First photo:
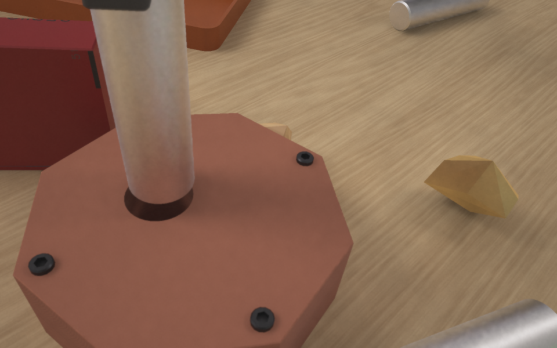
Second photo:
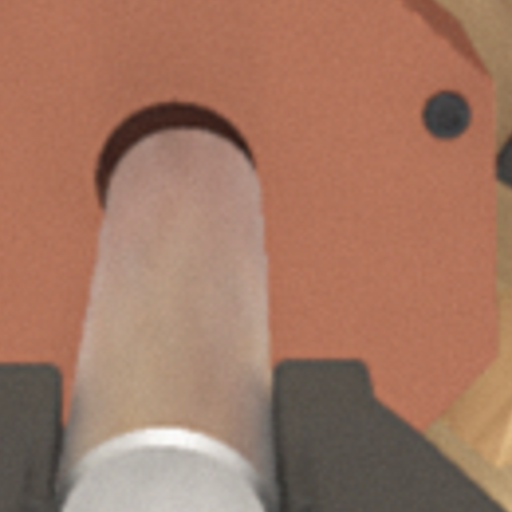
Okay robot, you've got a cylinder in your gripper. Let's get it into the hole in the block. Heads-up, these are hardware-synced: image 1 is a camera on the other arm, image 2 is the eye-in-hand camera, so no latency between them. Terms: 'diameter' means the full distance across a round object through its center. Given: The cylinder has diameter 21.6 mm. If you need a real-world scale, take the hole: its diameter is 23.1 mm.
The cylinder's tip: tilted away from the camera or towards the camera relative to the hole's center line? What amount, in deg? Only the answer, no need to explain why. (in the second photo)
0°
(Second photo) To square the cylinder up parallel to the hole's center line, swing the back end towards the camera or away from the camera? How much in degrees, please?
0°
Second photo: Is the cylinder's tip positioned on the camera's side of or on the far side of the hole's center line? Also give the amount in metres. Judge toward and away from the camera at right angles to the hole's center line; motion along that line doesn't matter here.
0.001 m to the far side
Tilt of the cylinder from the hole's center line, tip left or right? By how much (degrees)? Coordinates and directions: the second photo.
1° right
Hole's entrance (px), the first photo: (159, 195)
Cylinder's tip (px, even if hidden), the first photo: (162, 181)
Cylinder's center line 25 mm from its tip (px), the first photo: (154, 123)
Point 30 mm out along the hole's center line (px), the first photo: (149, 126)
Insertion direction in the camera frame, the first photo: [-0.09, 0.71, 0.70]
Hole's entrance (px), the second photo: (175, 179)
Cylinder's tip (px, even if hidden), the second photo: (184, 201)
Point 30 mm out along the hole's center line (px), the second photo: (175, 253)
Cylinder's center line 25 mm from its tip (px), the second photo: (180, 264)
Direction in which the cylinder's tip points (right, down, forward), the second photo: [0.05, -0.42, 0.91]
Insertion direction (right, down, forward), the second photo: [0.03, -0.42, 0.91]
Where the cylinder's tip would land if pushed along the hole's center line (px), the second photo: (184, 188)
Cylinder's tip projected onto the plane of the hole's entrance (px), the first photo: (163, 192)
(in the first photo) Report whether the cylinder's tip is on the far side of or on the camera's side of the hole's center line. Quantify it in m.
0.001 m to the far side
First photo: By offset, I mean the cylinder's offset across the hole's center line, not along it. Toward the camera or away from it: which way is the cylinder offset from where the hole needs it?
Away
